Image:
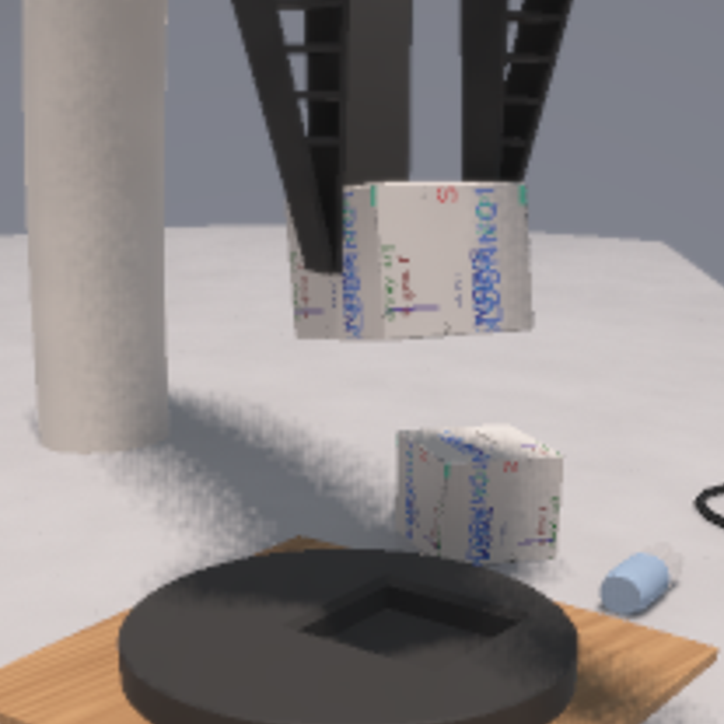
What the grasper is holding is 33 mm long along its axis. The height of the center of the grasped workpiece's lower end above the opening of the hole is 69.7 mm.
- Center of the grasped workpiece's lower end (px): (412, 333)
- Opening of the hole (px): (409, 619)
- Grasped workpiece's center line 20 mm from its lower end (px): (406, 246)
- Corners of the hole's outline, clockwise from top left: (292, 625), (387, 578), (522, 614), (434, 666)
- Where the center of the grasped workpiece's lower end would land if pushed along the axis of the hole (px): (405, 616)

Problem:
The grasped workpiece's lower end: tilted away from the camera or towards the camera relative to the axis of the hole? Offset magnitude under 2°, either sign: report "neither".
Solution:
Towards

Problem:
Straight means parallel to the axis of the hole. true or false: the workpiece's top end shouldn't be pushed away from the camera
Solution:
true

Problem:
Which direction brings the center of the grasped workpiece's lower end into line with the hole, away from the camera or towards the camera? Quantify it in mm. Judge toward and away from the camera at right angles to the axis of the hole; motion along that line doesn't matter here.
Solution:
Unclear from this view: somewhere between 9.0 mm towards and 1.0 mm away. A closer look or another angle would help.

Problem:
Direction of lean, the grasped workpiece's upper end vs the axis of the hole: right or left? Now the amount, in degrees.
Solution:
5° left

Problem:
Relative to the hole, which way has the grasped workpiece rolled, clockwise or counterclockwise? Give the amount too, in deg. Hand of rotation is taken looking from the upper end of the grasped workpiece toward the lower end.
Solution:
23° clockwise

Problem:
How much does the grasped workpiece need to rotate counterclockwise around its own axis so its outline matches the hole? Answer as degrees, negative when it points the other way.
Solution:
23

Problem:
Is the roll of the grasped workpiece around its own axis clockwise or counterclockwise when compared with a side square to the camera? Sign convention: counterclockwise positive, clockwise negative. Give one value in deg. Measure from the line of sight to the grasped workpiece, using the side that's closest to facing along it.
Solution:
33
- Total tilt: 8°
